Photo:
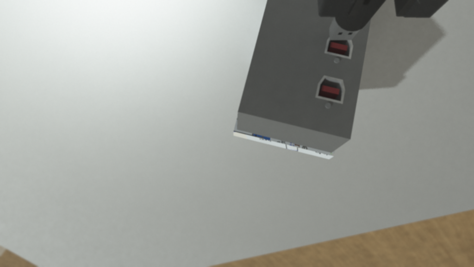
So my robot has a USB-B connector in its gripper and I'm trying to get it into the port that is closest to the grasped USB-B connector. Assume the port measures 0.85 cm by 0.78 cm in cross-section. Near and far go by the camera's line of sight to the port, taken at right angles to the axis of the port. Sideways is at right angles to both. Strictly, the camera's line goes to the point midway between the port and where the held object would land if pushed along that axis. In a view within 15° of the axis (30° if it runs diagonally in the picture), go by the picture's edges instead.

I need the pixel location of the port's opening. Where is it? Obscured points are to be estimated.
(339, 45)
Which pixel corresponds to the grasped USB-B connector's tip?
(339, 30)
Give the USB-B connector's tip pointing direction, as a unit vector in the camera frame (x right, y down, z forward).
[0.00, 0.14, 0.99]
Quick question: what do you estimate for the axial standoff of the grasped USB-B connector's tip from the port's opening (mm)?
6.0 mm
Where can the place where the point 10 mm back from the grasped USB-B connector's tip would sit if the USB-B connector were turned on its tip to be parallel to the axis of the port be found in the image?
(349, 14)
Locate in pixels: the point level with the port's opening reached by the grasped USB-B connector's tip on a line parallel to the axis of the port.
(335, 39)
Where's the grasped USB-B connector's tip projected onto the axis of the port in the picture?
(344, 36)
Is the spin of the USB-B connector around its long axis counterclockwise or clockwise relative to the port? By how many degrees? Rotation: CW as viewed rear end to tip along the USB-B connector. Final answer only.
Counterclockwise, 14.1 degrees
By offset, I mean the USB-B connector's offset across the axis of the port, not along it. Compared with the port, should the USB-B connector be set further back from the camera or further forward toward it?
Further forward
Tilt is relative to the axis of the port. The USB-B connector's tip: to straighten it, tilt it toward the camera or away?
Toward, by 6.3°.
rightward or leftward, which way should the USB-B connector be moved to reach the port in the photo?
rightward
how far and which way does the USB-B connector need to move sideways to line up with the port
2.6 mm right
